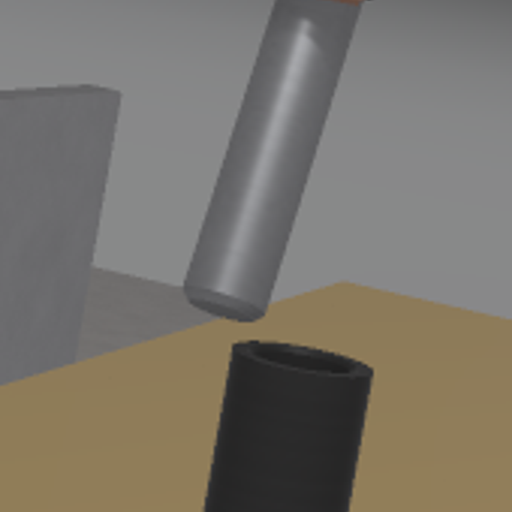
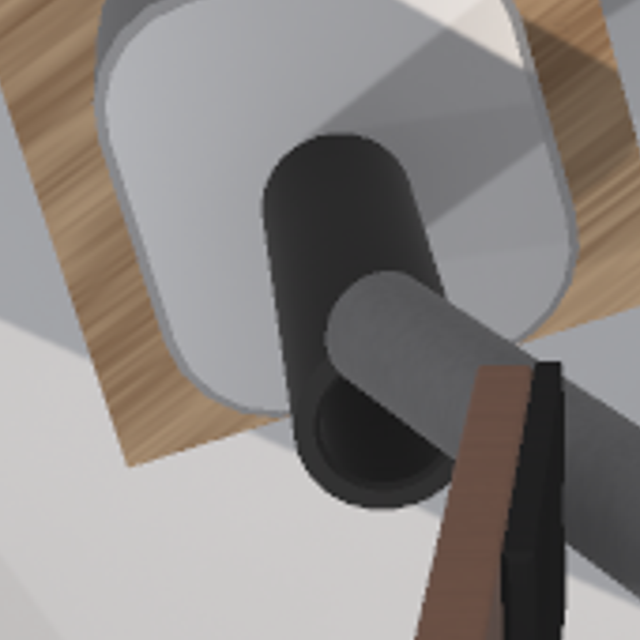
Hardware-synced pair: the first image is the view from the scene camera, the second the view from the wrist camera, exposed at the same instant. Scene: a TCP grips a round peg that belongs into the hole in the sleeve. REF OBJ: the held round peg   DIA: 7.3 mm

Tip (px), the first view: (220,310)
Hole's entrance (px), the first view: (302,358)
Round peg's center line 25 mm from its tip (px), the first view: (307,36)
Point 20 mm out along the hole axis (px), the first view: (344,122)
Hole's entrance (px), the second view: (387,422)
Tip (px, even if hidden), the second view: (374,324)
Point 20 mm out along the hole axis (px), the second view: (418,556)
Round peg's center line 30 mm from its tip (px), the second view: (619,496)
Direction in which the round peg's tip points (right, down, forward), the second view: [-0.54, -0.19, 0.82]
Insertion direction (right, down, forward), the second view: [-0.20, -0.21, 0.96]
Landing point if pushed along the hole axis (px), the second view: (371,311)
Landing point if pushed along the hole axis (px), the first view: (215,339)
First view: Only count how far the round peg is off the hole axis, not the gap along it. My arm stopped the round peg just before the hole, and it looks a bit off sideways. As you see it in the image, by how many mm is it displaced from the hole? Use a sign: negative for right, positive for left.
+7.4 mm
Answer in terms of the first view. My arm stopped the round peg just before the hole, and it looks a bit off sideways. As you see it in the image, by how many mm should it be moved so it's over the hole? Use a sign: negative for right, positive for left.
-7.4 mm
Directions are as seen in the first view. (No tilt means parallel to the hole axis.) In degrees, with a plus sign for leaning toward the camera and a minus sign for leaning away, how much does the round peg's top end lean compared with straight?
-20°
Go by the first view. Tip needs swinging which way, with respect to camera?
Away from the camera.
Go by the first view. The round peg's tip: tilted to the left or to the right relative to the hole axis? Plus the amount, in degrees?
Left, 7°
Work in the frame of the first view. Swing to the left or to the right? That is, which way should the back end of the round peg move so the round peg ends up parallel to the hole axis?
Left
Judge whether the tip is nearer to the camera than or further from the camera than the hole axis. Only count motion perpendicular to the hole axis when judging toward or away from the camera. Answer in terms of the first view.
Further
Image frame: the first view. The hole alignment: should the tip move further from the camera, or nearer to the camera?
Nearer
